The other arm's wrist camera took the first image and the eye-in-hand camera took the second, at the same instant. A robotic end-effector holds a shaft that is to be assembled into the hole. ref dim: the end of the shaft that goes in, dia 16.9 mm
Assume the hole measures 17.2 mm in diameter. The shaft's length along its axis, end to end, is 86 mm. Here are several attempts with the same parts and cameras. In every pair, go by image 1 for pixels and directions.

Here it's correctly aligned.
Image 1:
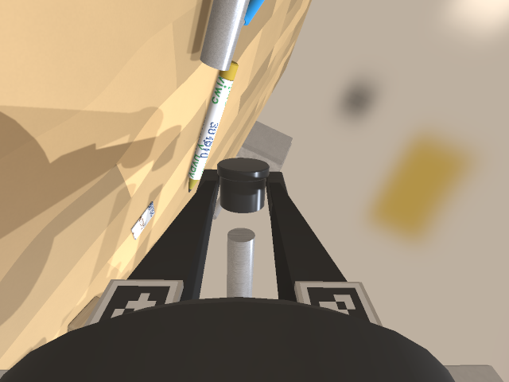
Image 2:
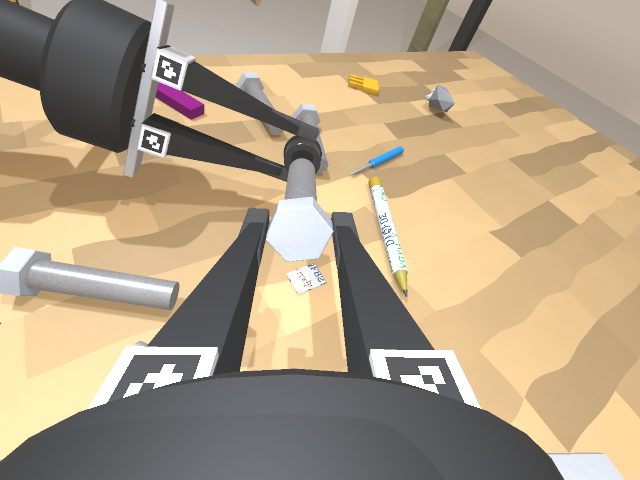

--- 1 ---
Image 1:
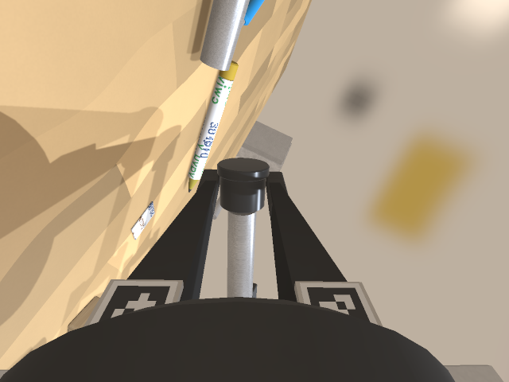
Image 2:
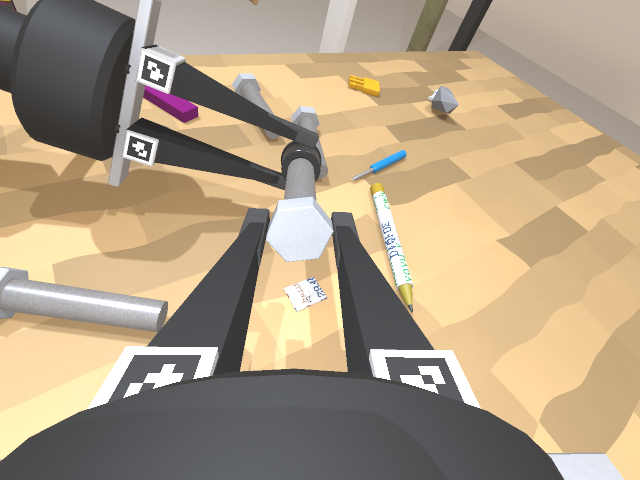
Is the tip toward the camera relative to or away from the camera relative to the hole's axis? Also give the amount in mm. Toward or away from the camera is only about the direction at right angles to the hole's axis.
0.1 mm toward
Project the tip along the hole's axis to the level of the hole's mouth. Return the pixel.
(242, 203)

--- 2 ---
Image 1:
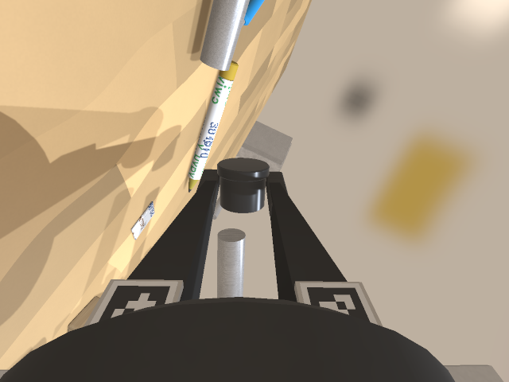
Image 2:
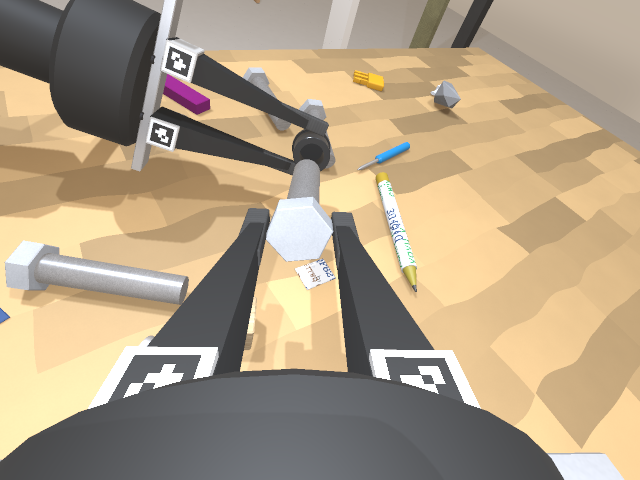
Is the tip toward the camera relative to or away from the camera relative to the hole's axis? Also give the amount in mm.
0.9 mm toward
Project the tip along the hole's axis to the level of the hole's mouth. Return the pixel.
(232, 204)
